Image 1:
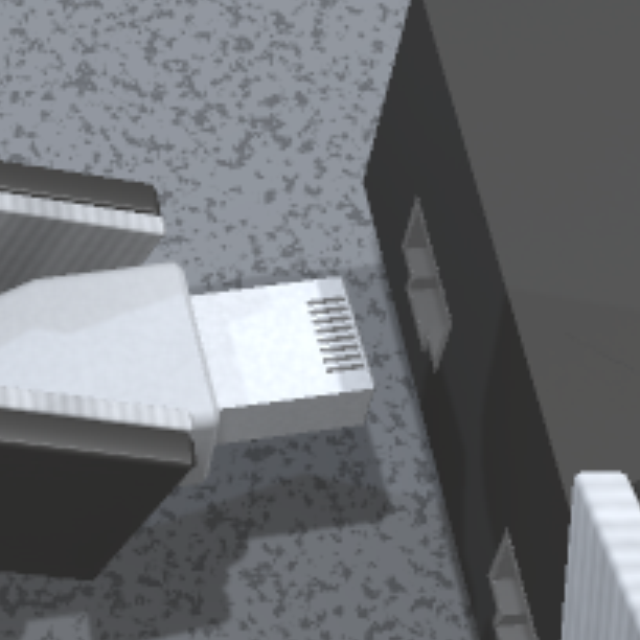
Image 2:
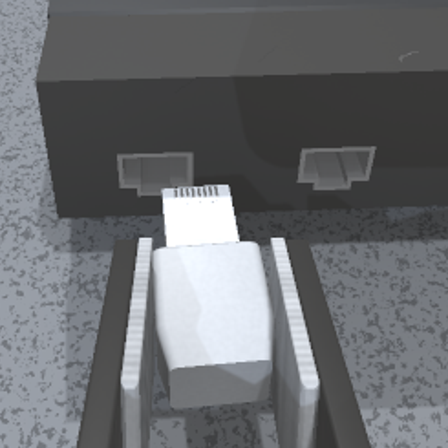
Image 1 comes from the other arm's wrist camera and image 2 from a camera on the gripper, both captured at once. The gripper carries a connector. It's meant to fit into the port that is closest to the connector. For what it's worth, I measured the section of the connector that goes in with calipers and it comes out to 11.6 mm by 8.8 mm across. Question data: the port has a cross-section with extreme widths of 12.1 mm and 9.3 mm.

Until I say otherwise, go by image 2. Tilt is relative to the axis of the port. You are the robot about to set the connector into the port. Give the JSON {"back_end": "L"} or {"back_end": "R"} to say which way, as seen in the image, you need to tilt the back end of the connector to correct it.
{"back_end": "L"}
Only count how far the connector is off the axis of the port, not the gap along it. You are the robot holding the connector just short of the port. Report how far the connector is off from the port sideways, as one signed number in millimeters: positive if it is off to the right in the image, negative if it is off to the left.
+7.0 mm
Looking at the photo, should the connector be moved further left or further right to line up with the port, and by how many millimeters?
Further left, 7.0 mm
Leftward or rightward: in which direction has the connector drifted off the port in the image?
Rightward
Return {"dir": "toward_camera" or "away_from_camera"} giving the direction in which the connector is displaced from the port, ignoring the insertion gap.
{"dir": "toward_camera"}
